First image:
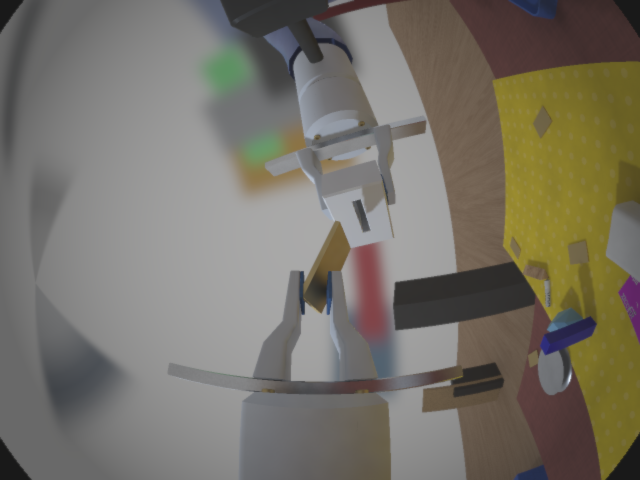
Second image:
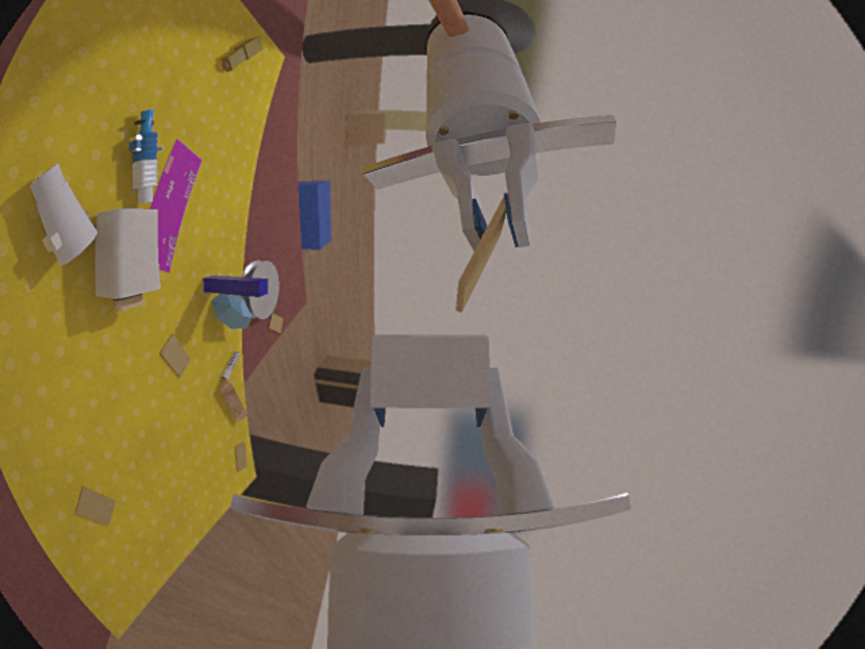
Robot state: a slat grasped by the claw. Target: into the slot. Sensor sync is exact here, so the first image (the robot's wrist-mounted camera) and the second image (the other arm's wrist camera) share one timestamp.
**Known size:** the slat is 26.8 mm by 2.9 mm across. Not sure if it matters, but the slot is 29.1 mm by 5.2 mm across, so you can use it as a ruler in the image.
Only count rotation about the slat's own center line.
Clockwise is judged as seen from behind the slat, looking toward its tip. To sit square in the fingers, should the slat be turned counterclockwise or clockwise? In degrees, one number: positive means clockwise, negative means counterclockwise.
21.5
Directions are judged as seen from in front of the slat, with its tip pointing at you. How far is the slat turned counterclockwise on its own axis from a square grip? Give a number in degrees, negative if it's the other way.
-21.5
